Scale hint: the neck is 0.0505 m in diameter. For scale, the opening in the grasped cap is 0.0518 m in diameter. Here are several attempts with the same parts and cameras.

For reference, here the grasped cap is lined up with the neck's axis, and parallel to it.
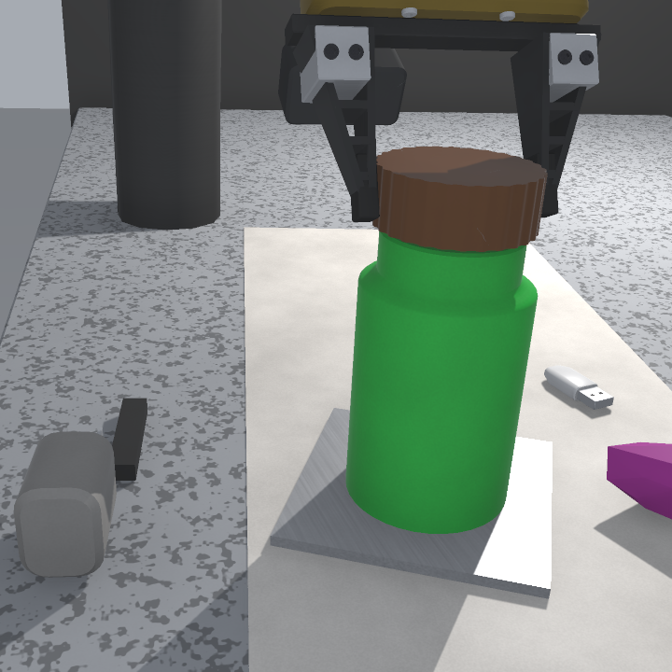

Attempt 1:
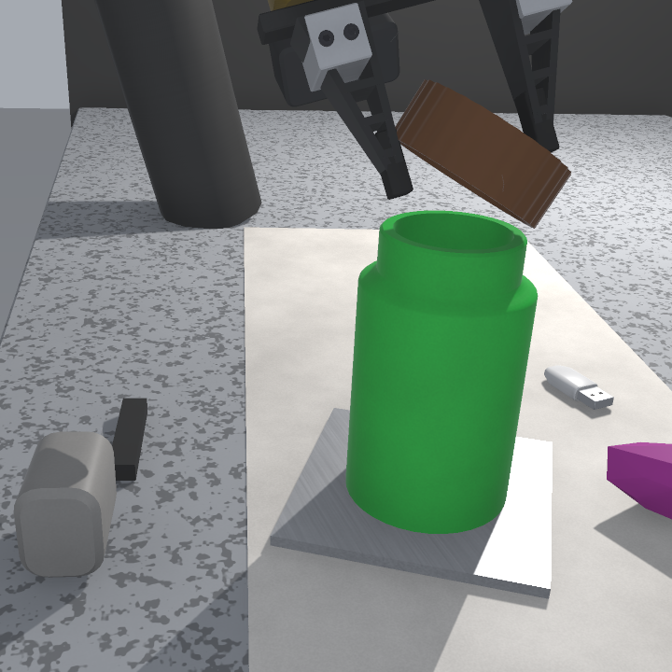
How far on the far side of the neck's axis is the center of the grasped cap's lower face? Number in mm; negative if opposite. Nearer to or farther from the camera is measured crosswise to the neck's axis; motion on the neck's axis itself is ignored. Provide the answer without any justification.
-2.8

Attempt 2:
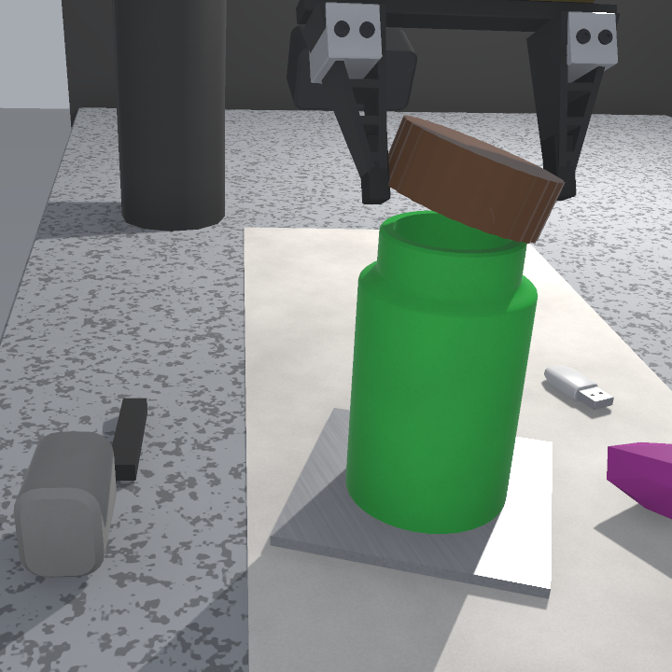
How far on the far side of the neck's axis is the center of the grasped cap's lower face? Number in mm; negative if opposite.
-3.0

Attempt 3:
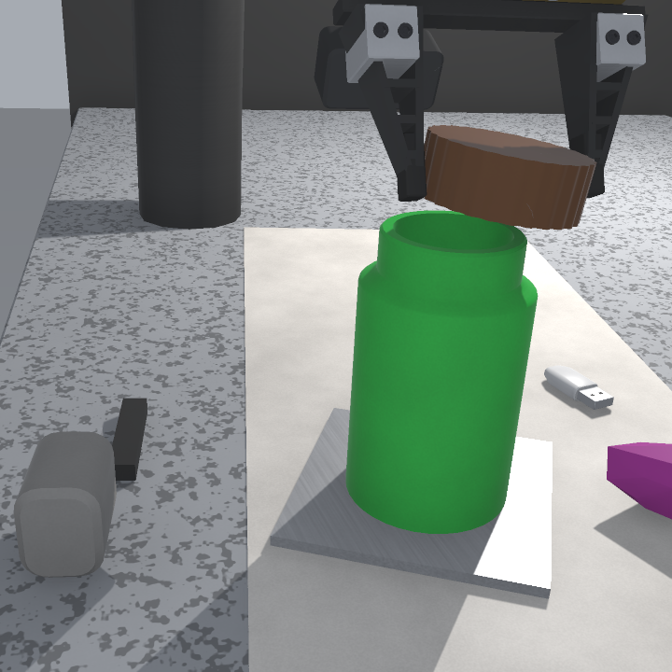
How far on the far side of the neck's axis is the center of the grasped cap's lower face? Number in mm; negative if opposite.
+6.5
